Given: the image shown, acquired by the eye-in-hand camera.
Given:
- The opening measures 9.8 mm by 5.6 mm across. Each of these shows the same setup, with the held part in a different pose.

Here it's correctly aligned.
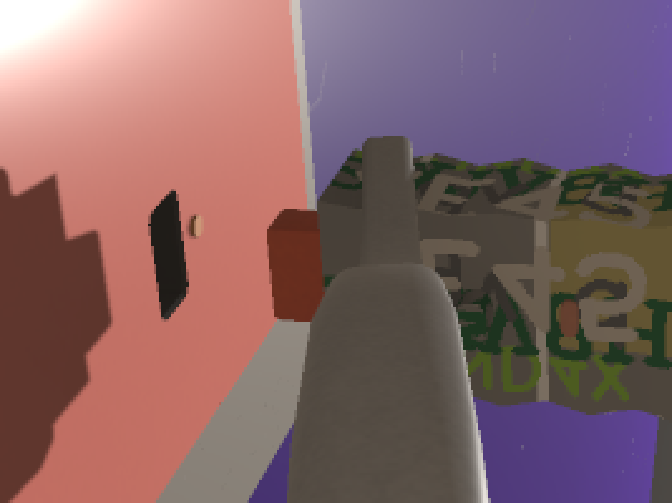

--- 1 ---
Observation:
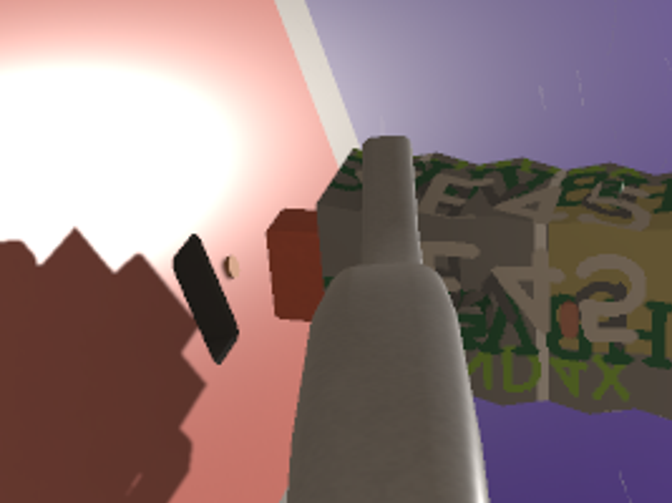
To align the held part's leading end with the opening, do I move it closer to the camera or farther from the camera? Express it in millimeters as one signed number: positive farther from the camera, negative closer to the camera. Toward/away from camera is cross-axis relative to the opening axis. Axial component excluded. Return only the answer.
-1.9

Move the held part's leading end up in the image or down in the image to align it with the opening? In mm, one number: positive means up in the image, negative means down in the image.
-1.7

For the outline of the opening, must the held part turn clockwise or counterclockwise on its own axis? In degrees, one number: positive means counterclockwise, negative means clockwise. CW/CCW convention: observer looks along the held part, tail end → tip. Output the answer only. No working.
-2

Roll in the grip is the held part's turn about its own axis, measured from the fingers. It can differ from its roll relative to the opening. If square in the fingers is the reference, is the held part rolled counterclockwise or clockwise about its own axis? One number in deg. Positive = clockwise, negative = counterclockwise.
-2

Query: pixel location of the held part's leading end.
[278, 263]

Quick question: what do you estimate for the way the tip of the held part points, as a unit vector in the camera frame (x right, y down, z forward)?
[-0.97, -0.08, 0.25]

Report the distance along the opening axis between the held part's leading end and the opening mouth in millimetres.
6.4 mm

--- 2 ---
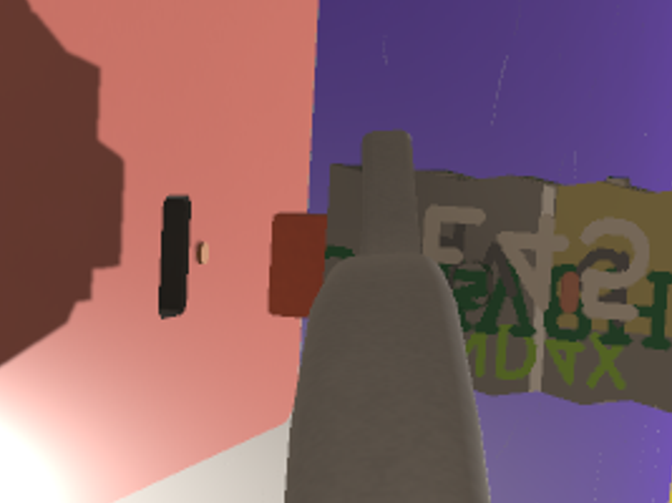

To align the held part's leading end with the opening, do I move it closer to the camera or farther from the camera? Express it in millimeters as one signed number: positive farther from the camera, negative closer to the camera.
-0.1

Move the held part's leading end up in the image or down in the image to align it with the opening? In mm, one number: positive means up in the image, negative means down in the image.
-0.1

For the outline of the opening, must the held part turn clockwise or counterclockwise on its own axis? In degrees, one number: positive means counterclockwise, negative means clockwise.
0

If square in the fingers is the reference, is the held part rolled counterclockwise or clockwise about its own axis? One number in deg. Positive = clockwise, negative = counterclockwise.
24

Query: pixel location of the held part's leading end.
[278, 262]

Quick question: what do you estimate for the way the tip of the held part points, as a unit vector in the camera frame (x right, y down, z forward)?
[-0.97, -0.08, 0.25]

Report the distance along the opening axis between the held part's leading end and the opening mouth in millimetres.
9.3 mm

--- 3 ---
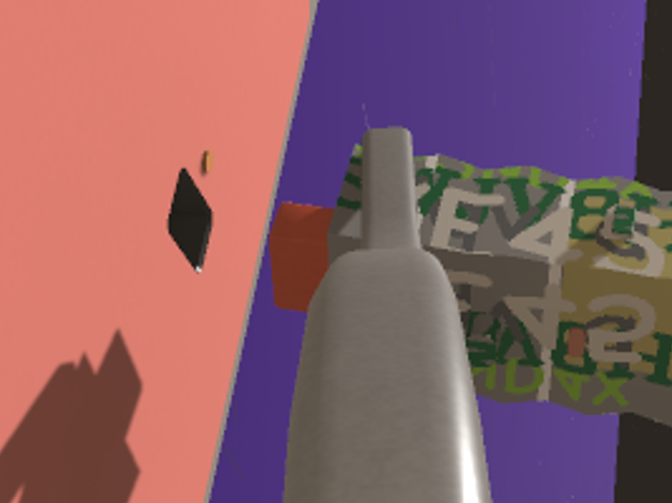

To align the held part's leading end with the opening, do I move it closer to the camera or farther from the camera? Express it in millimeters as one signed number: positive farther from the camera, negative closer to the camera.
4.1

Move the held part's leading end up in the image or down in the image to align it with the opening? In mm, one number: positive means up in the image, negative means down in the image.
2.2

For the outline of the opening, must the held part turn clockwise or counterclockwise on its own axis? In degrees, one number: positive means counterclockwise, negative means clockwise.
22

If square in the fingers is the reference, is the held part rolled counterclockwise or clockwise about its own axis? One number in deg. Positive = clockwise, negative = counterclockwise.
-17

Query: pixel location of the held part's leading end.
[277, 255]

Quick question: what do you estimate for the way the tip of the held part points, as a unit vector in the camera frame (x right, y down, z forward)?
[-0.98, -0.13, 0.13]

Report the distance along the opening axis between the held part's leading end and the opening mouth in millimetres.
9.3 mm

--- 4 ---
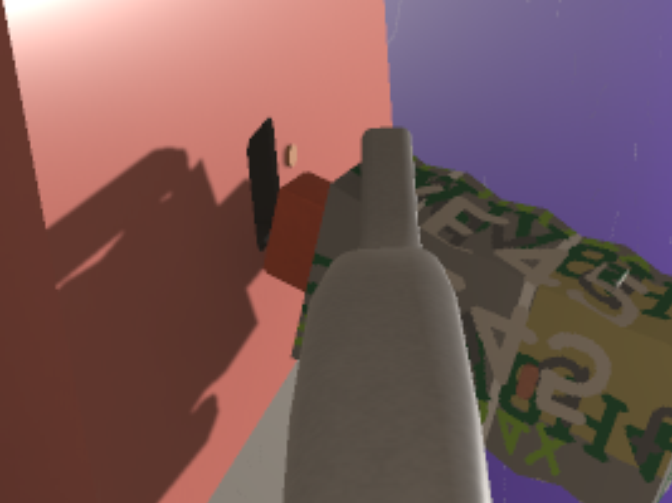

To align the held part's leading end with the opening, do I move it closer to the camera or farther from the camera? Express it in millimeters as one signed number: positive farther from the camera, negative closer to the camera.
-0.6

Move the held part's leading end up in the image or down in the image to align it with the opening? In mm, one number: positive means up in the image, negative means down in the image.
2.9

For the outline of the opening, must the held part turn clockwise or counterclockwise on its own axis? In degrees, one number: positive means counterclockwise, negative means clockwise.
2

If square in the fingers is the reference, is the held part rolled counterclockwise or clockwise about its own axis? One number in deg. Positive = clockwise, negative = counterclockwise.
2

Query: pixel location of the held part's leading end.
[283, 220]

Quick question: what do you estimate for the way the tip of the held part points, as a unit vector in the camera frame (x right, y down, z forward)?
[-0.86, -0.42, 0.28]

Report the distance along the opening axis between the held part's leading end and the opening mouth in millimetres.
1.7 mm

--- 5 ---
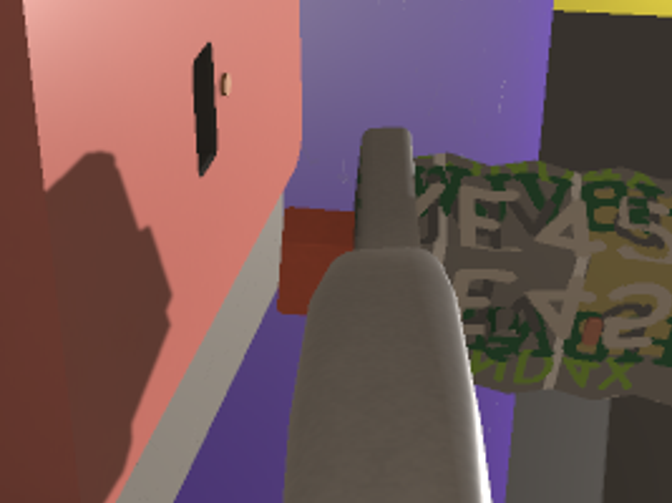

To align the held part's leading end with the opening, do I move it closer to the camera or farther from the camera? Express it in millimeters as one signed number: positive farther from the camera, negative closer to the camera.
0.9

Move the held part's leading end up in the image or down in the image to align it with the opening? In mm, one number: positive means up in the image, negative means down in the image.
12.0

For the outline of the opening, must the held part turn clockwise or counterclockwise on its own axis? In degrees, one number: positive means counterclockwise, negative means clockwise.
-18

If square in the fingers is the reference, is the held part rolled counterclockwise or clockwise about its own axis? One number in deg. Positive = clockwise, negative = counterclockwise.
-19

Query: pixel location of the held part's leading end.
[280, 260]

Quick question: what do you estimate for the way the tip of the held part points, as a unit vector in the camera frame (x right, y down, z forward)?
[-0.99, -0.08, -0.07]

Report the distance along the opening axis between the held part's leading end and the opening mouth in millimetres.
7.4 mm

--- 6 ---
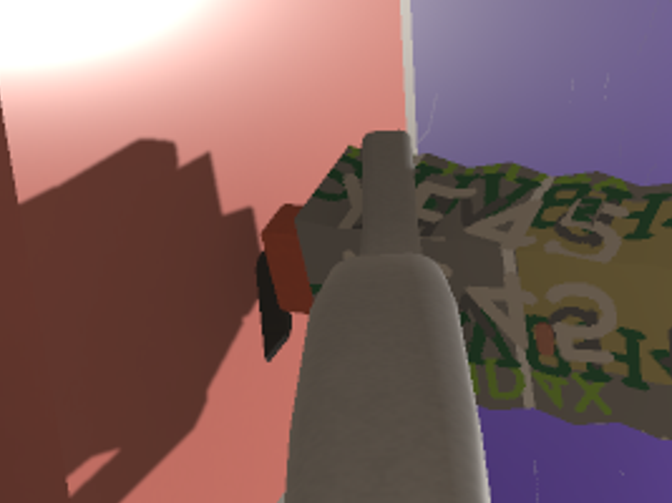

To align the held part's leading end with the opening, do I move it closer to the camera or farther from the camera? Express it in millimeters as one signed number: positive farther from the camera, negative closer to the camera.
3.5

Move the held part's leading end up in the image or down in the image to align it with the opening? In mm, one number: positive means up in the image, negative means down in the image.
-3.6

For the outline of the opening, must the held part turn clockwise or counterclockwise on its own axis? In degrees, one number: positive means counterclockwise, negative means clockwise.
-12

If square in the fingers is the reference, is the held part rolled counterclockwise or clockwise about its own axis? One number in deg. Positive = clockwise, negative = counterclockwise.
-12

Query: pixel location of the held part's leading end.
[281, 257]

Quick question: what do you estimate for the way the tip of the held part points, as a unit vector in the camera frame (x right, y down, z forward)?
[-0.91, -0.13, 0.39]

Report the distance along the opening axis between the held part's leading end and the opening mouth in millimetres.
1.6 mm
